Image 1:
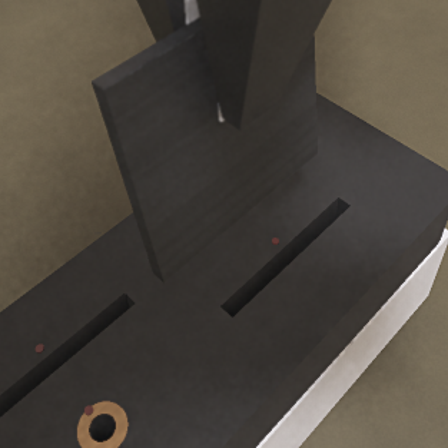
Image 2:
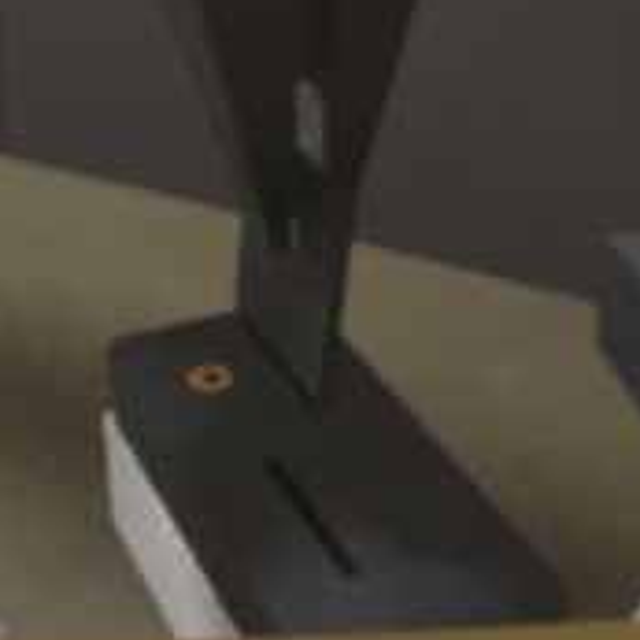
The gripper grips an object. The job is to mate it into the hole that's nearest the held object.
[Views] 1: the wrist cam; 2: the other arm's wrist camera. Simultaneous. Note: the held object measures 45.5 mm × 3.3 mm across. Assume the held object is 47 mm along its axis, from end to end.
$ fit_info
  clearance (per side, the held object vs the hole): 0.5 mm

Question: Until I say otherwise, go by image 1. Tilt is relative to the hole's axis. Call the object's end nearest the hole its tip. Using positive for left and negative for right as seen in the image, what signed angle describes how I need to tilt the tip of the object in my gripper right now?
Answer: 5°

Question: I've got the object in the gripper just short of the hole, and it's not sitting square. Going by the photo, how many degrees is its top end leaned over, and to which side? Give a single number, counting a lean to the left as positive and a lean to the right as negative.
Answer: 5°

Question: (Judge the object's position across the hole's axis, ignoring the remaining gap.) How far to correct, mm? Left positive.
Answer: -11.1 mm

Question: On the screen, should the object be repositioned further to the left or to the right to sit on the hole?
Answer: It should be repositioned further to the right.

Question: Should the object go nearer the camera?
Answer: No

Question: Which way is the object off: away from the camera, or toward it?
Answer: toward

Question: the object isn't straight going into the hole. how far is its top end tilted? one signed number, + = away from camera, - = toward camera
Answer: +4°

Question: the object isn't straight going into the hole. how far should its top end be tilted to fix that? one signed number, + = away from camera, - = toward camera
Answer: -4°

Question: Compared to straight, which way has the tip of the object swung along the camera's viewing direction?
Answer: Toward the camera
